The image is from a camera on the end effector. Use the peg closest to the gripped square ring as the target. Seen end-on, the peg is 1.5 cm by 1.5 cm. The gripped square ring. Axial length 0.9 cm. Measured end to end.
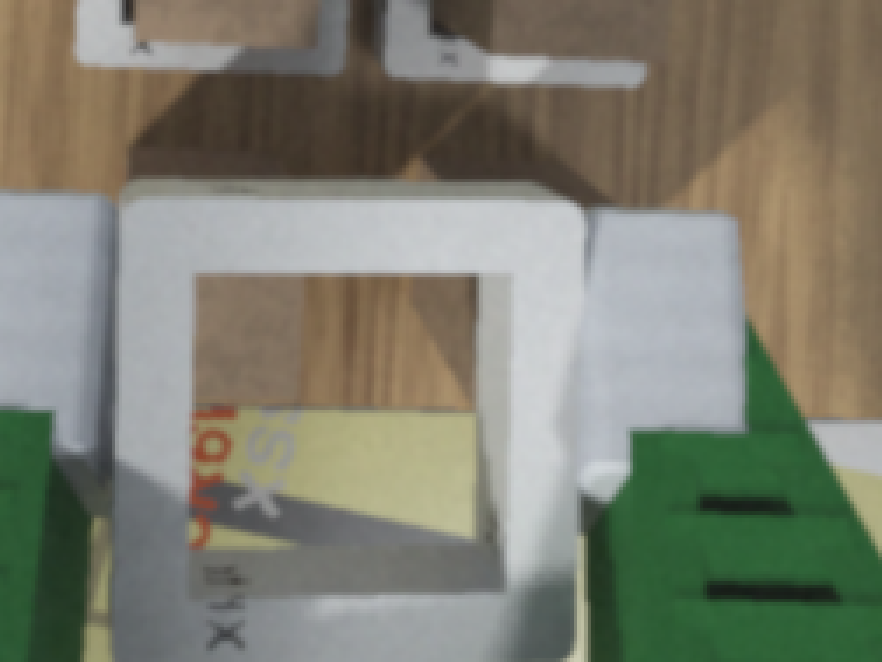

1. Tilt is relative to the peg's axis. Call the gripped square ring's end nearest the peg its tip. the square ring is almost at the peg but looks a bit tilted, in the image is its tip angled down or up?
its tip is angled down.
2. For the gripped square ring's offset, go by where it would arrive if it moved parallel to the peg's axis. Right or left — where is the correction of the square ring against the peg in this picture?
Left
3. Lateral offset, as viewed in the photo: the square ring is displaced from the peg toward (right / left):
Right
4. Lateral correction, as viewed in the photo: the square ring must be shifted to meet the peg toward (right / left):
Left
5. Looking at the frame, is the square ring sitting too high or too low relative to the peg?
Too high
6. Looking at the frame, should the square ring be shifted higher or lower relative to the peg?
Lower
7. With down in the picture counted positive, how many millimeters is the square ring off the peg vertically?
-6.3 mm
